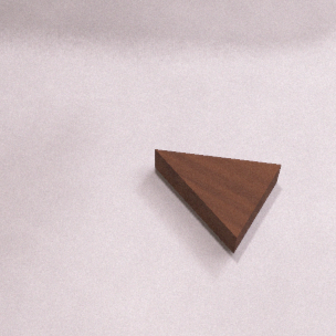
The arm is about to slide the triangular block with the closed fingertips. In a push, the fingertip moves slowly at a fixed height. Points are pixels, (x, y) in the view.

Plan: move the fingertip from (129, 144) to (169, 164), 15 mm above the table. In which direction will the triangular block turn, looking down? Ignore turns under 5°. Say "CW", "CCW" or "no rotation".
no rotation

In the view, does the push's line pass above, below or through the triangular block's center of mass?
Through it

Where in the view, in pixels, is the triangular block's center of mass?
(222, 191)
